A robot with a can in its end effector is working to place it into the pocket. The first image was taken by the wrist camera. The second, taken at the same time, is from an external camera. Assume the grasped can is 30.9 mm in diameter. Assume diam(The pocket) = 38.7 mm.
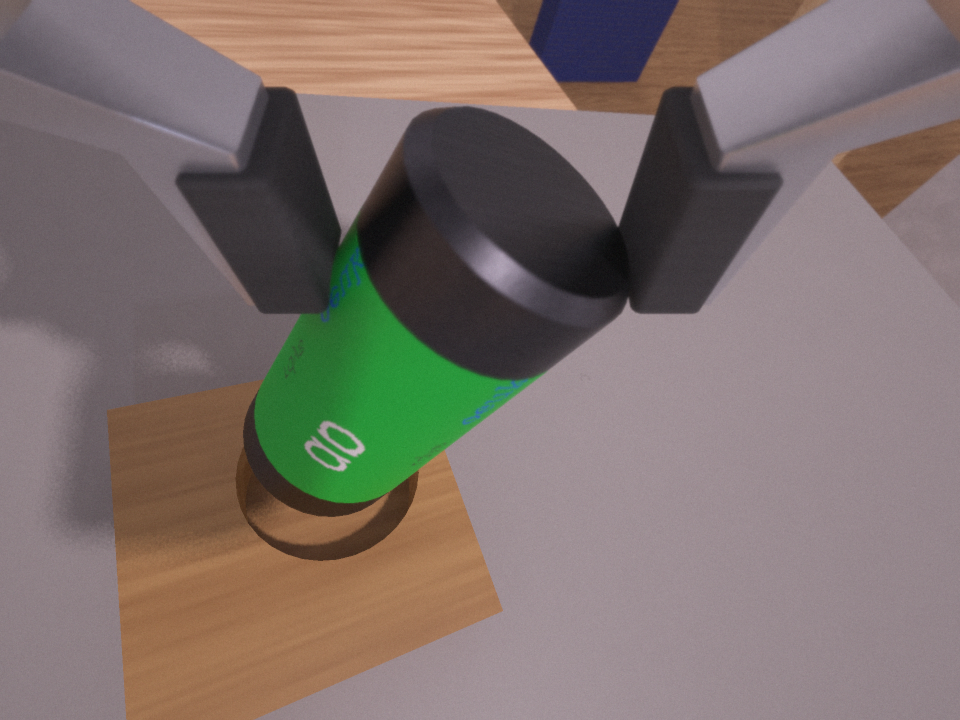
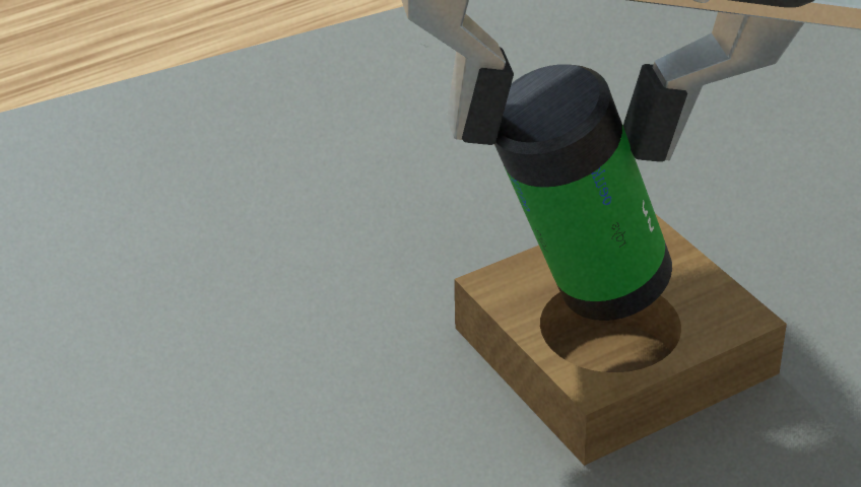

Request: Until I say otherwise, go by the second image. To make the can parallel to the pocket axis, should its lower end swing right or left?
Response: left
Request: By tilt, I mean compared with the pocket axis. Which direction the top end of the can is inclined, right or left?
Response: It is inclined to the left.
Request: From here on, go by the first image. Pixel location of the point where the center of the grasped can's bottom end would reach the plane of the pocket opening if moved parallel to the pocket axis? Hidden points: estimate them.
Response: (325, 467)
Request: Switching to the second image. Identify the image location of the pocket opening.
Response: (610, 324)
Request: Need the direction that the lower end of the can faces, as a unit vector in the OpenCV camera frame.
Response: [0.34, 0.66, 0.67]
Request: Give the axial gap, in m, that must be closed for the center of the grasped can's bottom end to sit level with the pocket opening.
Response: 0.0155 m
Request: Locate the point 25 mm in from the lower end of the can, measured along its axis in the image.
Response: (592, 218)
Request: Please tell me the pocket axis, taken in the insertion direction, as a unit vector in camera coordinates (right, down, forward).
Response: [0.03, 0.79, 0.62]
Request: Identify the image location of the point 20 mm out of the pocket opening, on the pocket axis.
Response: (613, 268)
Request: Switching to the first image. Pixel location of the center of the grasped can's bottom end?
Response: (325, 441)
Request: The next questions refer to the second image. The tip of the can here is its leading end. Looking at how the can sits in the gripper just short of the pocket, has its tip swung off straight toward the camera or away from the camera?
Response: Its tip has swung 9.7° away from the camera.
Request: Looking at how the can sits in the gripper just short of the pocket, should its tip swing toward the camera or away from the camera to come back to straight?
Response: Its tip should swing 9.7° toward the camera.
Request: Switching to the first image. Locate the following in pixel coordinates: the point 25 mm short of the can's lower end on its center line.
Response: (378, 380)
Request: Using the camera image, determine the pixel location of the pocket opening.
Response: (331, 468)
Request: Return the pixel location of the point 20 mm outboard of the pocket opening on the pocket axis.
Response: (332, 432)
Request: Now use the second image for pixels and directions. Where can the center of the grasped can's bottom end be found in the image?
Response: (617, 280)
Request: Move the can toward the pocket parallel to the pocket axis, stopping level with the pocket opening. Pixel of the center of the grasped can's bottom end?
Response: (615, 323)
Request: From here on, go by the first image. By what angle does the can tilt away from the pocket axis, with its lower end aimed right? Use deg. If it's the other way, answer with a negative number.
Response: -19.6
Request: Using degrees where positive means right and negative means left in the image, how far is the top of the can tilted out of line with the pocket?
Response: 19.6°
